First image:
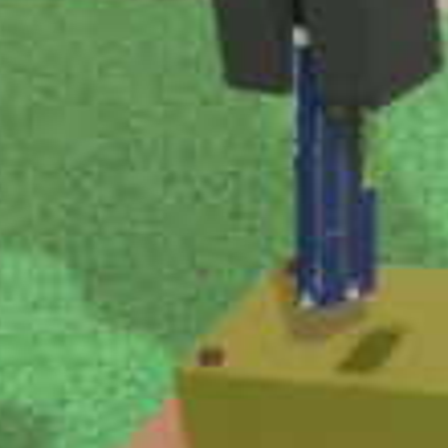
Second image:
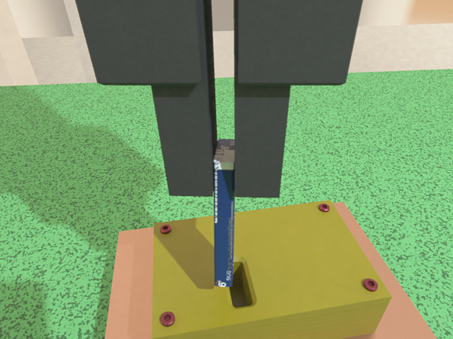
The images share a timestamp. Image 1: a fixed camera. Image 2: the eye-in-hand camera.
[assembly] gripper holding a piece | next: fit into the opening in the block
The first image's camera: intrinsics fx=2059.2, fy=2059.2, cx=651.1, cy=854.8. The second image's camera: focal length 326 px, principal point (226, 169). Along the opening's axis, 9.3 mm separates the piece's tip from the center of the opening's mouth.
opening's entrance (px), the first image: (368, 345)
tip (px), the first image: (337, 296)
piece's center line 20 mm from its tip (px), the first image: (336, 184)
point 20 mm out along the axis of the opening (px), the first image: (355, 241)
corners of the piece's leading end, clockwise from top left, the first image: (294, 303), (351, 284), (378, 290), (322, 309)
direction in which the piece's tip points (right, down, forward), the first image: [-0.07, 0.87, 0.49]
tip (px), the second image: (224, 268)
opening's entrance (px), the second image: (238, 280)
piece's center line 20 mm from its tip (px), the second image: (225, 222)
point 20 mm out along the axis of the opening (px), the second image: (238, 246)
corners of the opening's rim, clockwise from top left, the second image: (224, 261), (242, 258), (253, 302), (233, 306)
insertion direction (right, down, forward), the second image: [0.02, 0.81, 0.59]
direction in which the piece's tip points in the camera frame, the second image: [-0.01, 0.90, 0.43]
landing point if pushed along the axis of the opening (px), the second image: (225, 283)
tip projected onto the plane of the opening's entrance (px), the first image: (343, 344)

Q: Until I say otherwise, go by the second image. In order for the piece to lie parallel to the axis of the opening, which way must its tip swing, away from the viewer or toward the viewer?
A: away

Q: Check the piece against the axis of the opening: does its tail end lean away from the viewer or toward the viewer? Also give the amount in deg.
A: 11° away

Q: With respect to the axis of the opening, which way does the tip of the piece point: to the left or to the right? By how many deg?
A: 2° left

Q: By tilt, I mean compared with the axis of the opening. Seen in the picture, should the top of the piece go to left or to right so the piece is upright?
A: left

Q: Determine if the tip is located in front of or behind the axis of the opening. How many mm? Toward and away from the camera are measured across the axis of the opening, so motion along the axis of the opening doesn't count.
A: 0.9 mm in front

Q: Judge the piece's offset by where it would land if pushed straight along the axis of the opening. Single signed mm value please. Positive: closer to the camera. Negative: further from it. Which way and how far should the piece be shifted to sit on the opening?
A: -0.9

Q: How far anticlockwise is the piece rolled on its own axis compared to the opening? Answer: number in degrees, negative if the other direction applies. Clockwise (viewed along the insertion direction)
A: -12

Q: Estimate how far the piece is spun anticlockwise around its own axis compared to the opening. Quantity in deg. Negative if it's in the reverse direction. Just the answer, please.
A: -12

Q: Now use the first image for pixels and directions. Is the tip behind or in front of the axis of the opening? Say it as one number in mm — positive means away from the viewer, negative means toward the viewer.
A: 1.9

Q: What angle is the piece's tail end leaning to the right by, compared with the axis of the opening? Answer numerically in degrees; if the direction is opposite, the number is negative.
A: 7

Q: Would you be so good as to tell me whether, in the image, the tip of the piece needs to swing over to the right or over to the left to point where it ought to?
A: It needs to swing 7° over to the right.
